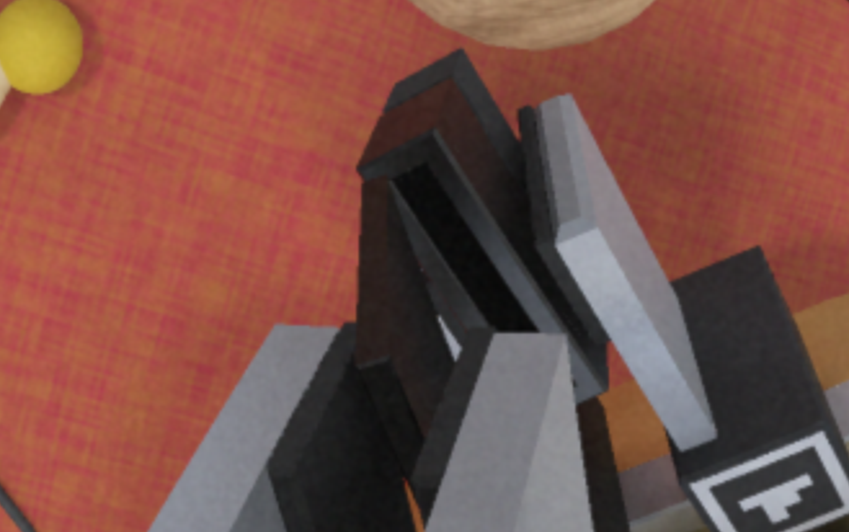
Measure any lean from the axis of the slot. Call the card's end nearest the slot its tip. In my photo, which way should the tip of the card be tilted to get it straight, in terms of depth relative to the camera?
Toward the camera
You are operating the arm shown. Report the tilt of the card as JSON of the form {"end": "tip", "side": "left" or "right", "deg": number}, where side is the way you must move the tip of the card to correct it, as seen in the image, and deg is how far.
{"end": "tip", "side": "right", "deg": 7.9}
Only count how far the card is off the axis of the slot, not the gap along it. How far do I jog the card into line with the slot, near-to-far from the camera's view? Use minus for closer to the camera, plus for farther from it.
+1.1 mm
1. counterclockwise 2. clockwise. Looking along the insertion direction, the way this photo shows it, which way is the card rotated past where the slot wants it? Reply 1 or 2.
2
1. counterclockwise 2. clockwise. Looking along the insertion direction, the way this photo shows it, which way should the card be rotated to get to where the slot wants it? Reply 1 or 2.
1
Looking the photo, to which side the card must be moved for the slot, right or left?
Right
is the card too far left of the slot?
yes
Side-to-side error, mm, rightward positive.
-5.0 mm
